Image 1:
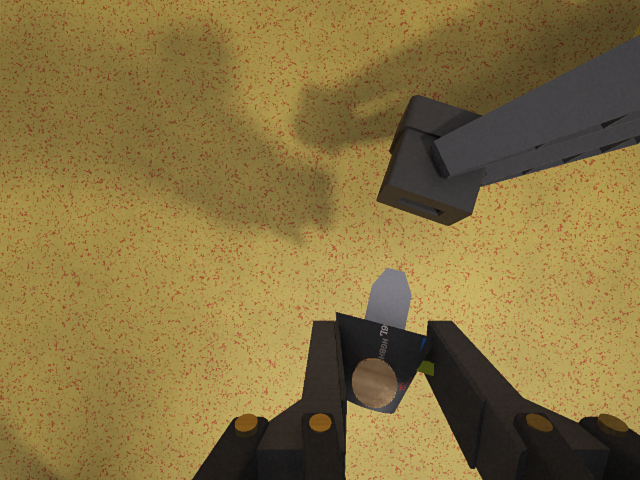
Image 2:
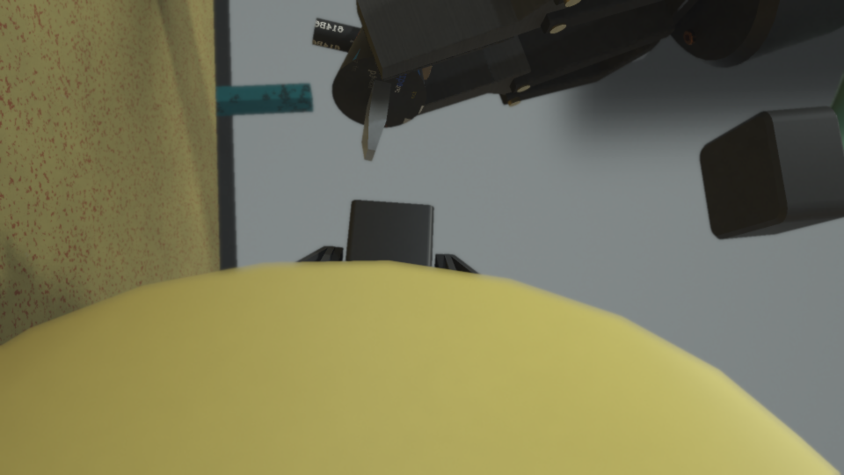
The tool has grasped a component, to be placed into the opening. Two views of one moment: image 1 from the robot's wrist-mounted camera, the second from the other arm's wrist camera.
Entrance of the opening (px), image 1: [419, 206]
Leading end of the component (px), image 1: [395, 270]
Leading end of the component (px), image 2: [369, 155]
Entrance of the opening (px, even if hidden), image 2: [391, 231]
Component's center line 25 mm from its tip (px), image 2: [380, 81]
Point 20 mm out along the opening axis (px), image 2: [395, 168]
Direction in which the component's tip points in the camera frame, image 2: [-0.10, 0.92, -0.39]
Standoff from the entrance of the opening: 23.6 mm
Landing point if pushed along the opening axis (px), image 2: [363, 229]
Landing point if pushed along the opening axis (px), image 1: [414, 212]

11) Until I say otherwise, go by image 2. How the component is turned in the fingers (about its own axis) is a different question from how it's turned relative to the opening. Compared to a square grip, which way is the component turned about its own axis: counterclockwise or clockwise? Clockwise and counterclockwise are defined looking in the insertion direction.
Counterclockwise

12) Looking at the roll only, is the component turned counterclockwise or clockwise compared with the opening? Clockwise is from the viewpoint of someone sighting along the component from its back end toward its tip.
Counterclockwise

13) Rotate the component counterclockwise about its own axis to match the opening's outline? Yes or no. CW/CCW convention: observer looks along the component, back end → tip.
No

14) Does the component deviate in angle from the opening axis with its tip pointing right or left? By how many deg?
Left, 3°

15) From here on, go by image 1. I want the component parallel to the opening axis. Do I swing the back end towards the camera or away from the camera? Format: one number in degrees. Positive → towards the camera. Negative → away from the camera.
-2

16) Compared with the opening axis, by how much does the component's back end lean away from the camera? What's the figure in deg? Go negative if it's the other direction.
-2
